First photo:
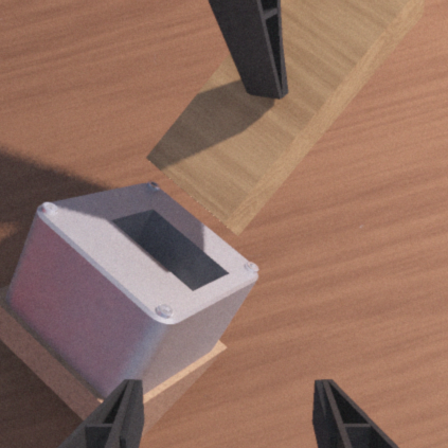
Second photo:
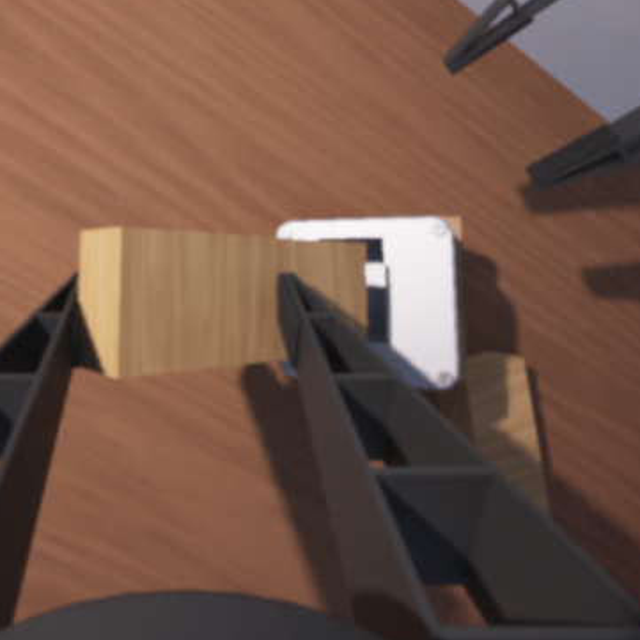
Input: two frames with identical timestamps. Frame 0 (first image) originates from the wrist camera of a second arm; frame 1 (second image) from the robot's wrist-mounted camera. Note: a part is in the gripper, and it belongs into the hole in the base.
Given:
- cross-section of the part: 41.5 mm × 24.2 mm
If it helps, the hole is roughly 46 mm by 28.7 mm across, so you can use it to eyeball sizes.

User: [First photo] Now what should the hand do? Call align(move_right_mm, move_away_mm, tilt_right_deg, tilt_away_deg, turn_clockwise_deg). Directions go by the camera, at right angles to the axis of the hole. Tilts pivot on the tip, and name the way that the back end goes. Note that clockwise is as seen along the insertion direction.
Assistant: align(1.5, -0.7, -12, -25, 0)

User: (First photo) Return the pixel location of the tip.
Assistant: (193,198)

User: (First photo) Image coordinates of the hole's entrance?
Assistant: (171,247)

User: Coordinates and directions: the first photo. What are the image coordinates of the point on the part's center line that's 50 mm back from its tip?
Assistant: (275,98)

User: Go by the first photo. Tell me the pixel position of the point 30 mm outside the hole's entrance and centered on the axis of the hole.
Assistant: (202,188)

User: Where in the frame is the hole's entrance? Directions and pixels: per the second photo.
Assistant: (351,288)

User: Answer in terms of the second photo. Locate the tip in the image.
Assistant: (341,294)

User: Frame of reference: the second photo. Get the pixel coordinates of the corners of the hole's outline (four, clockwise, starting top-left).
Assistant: (317,237), (383,236), (387,343), (319,339)

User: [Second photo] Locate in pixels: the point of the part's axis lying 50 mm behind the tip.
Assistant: (252,296)

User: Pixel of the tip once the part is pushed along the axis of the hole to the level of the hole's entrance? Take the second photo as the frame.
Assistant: (351,292)

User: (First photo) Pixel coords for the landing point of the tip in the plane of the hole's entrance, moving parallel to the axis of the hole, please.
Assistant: (168,245)

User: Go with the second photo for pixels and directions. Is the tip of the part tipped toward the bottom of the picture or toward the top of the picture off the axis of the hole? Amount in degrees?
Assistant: Down, 1°

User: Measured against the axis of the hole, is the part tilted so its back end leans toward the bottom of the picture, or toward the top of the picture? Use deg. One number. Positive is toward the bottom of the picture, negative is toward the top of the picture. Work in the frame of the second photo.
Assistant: -1
